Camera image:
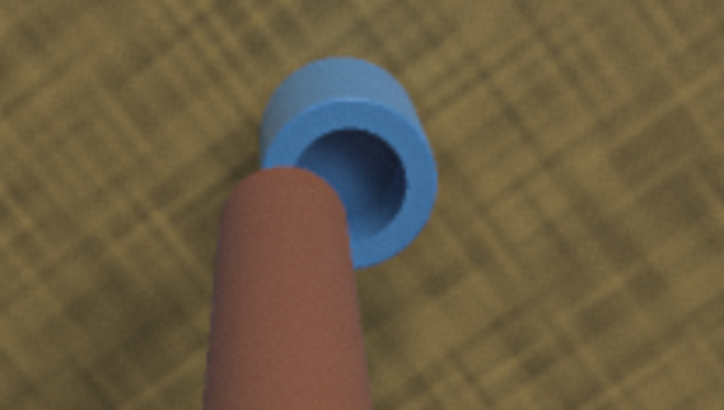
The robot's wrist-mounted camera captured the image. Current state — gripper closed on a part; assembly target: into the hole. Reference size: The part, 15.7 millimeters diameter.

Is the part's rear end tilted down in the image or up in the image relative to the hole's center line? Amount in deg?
down, 1°
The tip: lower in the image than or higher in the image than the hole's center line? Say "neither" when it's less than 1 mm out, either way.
higher
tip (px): (282, 228)
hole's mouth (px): (348, 185)
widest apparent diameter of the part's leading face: 128 px
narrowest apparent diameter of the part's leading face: 122 px
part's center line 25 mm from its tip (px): (284, 295)
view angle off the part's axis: 17°
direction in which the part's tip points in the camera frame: [0.05, -0.38, 0.92]
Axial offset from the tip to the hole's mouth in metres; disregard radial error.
Unclear when looking along the axis: roughly 0.0110 to 0.0370 m. A side view would help.
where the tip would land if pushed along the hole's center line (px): (279, 170)
